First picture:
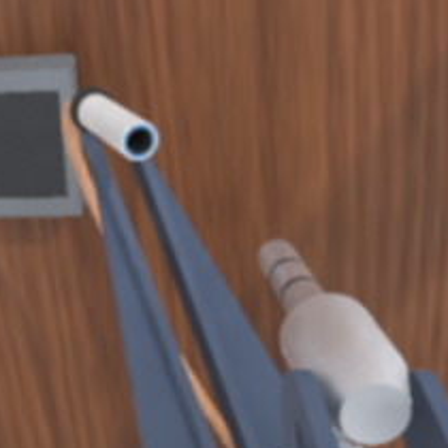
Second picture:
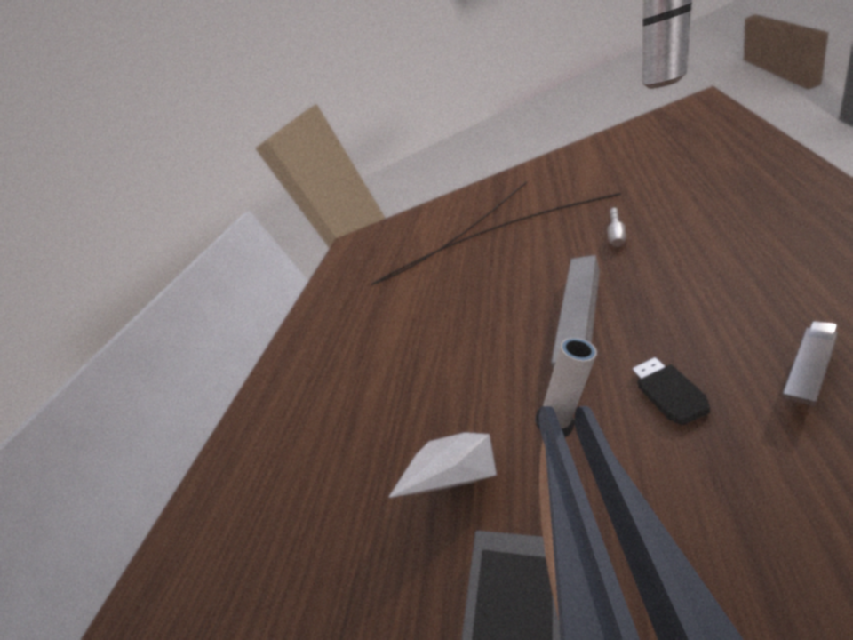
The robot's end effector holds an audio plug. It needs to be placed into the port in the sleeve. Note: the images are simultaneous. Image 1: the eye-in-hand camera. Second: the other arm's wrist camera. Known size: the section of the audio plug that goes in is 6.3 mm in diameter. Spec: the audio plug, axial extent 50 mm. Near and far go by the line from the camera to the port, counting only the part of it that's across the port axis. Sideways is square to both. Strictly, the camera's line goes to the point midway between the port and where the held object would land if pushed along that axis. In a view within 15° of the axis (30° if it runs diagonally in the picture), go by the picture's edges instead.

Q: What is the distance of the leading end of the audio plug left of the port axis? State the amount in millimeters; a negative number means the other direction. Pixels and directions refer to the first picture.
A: +1.0
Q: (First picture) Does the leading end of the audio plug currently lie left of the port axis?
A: Yes
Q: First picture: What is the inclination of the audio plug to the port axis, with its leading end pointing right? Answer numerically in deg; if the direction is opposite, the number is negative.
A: +17
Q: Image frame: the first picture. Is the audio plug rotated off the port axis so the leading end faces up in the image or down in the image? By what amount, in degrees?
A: 0 degrees
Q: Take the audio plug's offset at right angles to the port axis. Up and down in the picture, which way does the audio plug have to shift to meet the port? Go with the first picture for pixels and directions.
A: Up
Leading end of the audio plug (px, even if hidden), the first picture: [275, 254]
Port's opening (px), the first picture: [139, 141]
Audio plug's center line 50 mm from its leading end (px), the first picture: [374, 413]
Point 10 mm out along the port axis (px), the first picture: [156, 152]
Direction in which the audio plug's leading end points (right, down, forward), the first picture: [0.02, -0.30, 0.95]
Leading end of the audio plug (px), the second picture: [663, 84]
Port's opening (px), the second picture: [578, 348]
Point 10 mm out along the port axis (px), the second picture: [587, 321]
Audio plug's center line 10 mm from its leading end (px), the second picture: [666, 10]
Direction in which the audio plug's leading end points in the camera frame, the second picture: [0.29, 0.80, 0.53]
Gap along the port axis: 63.9 mm
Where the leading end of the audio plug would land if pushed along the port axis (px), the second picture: [573, 356]
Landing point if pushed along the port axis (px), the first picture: [135, 155]
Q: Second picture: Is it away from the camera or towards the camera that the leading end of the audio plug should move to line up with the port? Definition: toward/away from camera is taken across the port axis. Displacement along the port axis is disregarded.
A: Away
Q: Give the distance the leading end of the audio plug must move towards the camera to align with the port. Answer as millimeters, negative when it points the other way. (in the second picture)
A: -3.7
